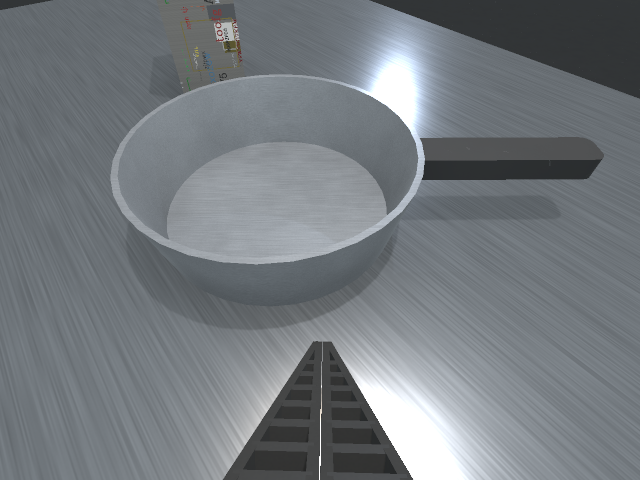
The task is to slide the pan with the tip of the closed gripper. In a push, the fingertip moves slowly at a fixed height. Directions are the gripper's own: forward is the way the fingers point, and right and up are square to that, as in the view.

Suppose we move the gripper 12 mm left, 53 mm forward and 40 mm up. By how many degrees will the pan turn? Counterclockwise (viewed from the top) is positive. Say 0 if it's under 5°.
0

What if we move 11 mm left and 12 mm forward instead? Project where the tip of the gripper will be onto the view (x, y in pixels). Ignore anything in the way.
(297, 335)

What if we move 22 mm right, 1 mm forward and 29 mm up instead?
(379, 282)

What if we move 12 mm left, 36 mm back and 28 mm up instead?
(280, 325)

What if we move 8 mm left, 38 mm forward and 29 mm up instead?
(307, 257)
